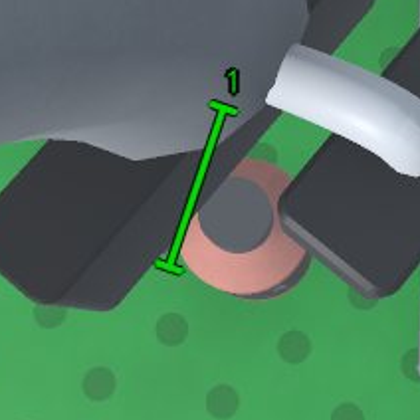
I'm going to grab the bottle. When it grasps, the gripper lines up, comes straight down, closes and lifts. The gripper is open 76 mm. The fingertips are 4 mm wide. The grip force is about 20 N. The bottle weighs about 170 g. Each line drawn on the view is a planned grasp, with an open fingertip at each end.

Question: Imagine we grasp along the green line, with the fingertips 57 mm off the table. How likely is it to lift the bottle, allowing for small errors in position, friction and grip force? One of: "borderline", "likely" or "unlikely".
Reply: unlikely
